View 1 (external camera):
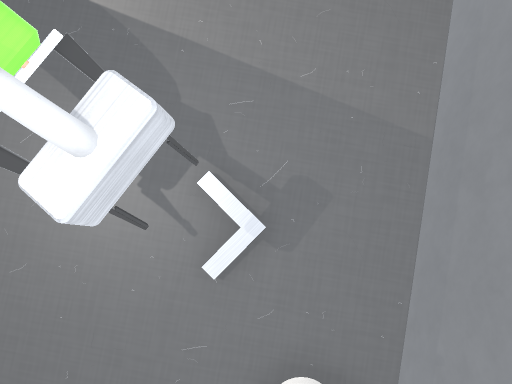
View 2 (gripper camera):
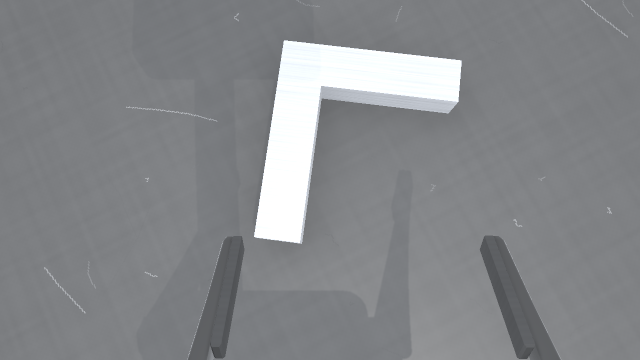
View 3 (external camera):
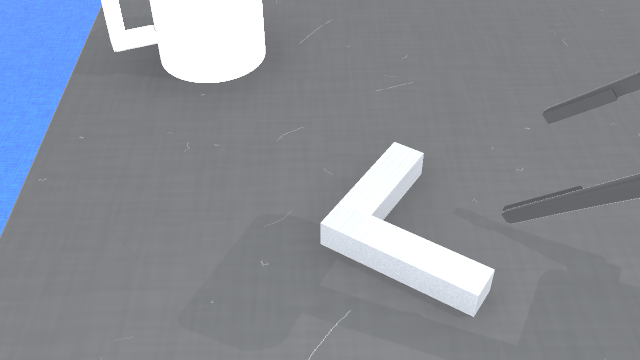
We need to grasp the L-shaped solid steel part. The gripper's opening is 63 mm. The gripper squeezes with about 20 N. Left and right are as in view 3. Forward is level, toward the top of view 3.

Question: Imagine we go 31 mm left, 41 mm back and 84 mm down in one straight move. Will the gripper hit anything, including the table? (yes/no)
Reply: yes
